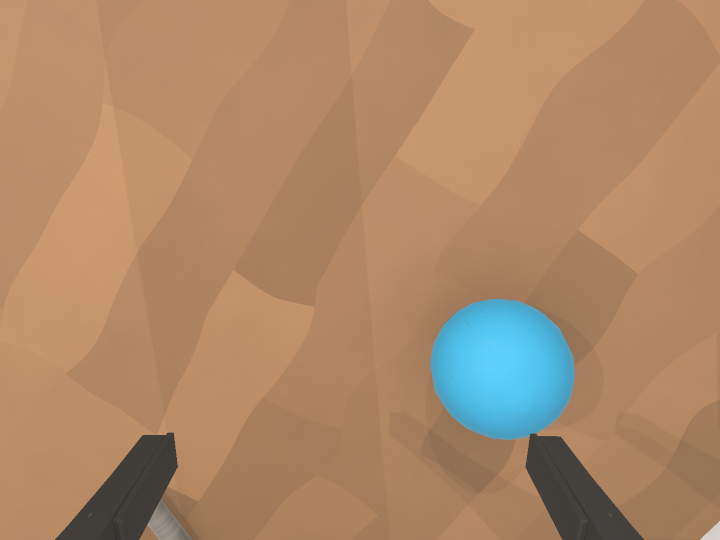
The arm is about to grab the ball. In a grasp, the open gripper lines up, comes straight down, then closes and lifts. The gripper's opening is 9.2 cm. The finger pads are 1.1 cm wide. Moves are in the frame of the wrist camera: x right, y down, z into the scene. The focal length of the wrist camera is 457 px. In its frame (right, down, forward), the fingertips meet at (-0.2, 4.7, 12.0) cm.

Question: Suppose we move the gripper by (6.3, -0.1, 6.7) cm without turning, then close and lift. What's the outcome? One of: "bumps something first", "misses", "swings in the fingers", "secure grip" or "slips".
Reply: secure grip
